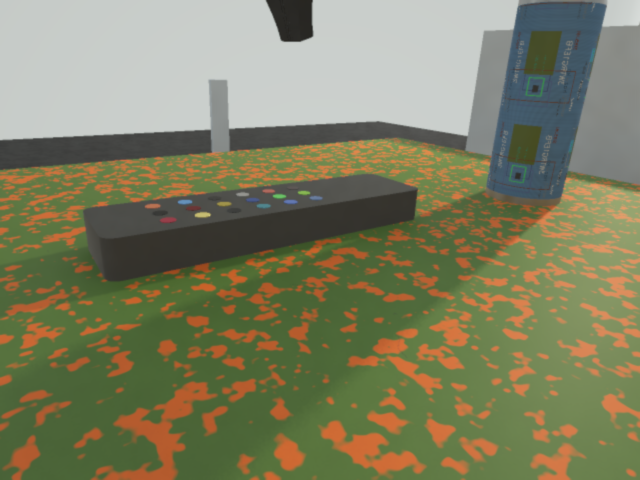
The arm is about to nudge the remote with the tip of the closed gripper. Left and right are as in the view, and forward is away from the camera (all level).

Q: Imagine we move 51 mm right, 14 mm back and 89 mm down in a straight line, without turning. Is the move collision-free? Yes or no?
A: No
